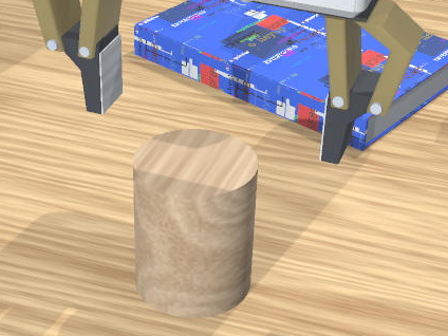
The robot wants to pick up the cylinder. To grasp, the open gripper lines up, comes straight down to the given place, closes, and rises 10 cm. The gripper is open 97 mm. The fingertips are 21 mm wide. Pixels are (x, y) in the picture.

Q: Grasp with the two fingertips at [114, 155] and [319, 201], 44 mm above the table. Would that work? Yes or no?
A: Yes
